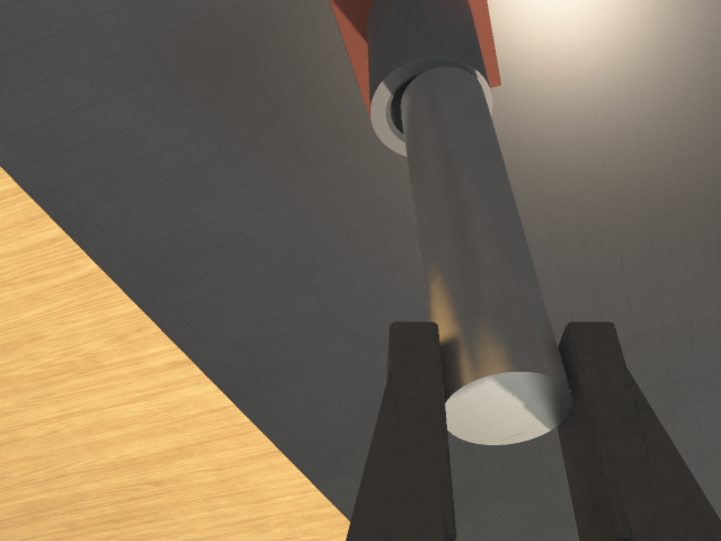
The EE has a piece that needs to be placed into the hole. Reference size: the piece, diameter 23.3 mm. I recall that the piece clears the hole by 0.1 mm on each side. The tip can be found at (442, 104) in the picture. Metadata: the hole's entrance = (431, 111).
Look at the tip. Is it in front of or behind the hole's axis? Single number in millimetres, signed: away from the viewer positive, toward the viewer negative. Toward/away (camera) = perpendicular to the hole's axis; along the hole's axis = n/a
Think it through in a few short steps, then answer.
Tip at (442, 104), hole at (431, 111)
Gap along the axis ≈ 5.2 mm
Pushed straight in, it lands at (440, 94)
Its miss has a component of 15.5 px toward the viewer
Scale that way ≈ 2.95 px/mm
Offset = 15.5 / 2.95 = 5.3 mm
Answer: -5.3
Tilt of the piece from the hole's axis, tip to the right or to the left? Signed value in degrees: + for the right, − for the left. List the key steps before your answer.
Tip at (442, 104)
50 mm back along its center line: (468, 226)
If it were straight, that would be at (462, 232)
The difference has a component of 5.9 px to the right
At about 4.44 px/mm, that's 5.9 / 4.44 = 1.3 mm
Its rear end leans asin(1.3 / 50) = 1° that way, so its tip points to the left
Answer: -1
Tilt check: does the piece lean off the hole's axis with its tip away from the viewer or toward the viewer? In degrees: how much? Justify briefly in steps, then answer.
If it were straight, the piece would be seen about 35° from end-on
It's seen about 33° from end-on
Its rear end leans 35 - 33 = 2° toward the viewer, so its tip points away from the viewer
Answer: 2° away
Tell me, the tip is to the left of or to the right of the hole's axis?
right
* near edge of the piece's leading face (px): (437, 67)
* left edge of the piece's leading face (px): (401, 112)
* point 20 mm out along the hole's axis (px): (437, 155)
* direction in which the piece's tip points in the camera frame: [-0.03, -0.71, 0.70]
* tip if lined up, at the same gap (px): (432, 122)
